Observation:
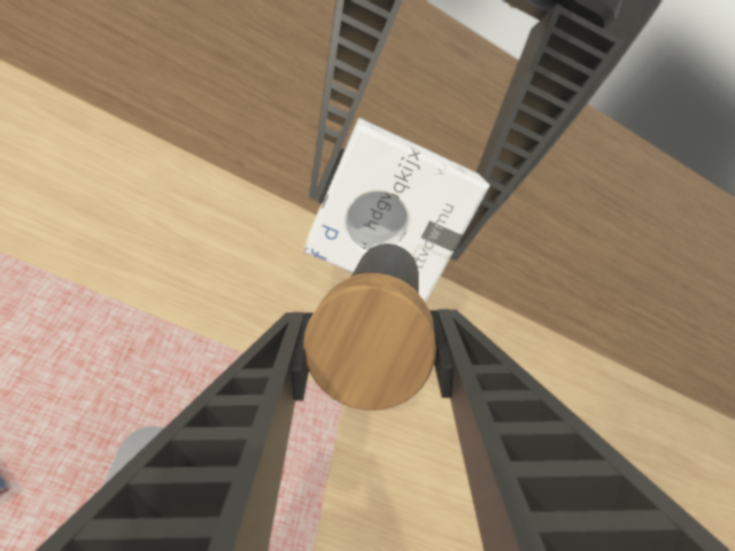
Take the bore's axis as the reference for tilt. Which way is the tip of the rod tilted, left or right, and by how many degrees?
Right, 4.5 degrees

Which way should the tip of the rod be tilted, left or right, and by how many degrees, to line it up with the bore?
Left, 4.5 degrees

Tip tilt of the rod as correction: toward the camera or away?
As correction, the tip should be tilted 9.8° toward the camera.

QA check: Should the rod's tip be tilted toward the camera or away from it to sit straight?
The tip should be tilted 9.8° toward the camera.

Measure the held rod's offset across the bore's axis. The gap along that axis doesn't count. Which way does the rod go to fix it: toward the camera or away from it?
Toward the camera, 4 mm.

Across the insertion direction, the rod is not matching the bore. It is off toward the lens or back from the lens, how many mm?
Back from the lens, 4 mm.

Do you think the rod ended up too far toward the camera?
No

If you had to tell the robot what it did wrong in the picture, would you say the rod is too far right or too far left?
I'd say it's too far right.
